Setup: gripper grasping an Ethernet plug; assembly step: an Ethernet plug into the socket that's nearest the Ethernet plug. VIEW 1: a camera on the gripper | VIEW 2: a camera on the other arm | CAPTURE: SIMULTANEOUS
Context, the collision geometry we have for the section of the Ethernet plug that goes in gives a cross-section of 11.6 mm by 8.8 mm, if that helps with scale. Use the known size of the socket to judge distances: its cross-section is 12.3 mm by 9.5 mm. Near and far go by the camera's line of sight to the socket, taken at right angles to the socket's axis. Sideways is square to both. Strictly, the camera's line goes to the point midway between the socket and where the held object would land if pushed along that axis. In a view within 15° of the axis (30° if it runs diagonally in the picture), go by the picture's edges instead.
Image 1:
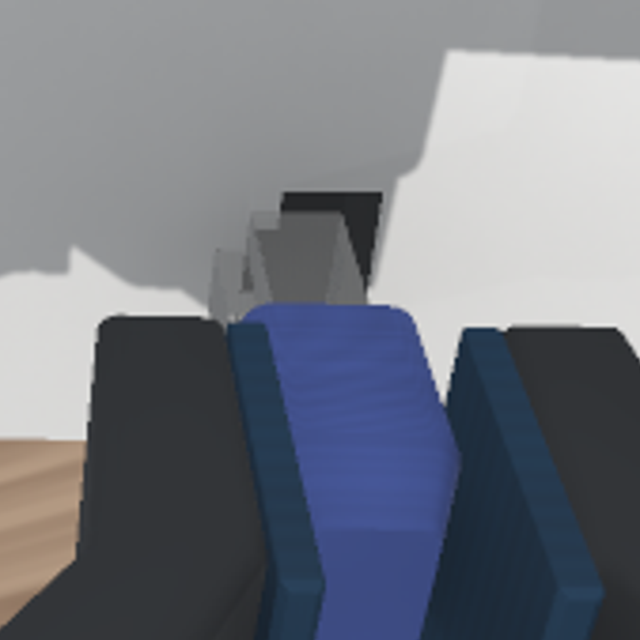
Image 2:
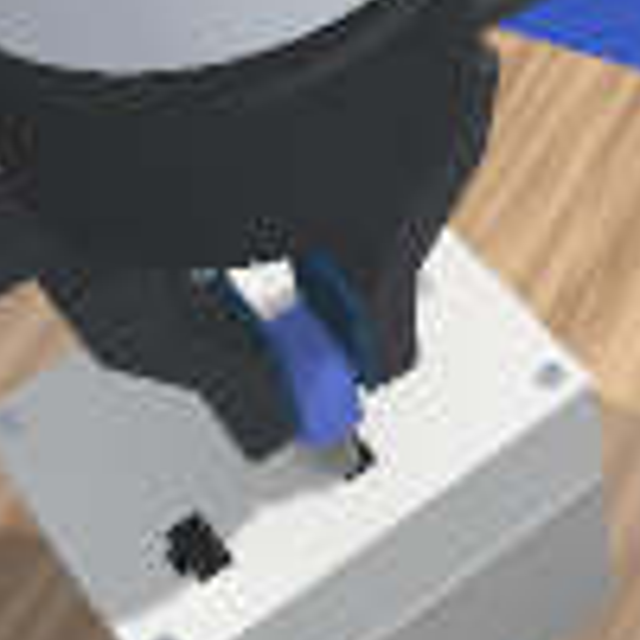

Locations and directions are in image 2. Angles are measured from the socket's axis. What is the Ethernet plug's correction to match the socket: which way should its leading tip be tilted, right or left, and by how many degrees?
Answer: Right, 2 degrees
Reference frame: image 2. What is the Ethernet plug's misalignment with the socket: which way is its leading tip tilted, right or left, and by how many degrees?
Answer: Left, 2 degrees
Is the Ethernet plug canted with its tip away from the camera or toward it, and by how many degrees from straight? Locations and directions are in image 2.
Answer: Tip toward the camera, 3°
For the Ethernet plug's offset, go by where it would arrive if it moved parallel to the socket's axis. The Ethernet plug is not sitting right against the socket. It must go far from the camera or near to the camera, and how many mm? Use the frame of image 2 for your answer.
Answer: Far from the camera, by 1.1 mm.
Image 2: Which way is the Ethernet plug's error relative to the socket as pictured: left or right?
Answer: Left
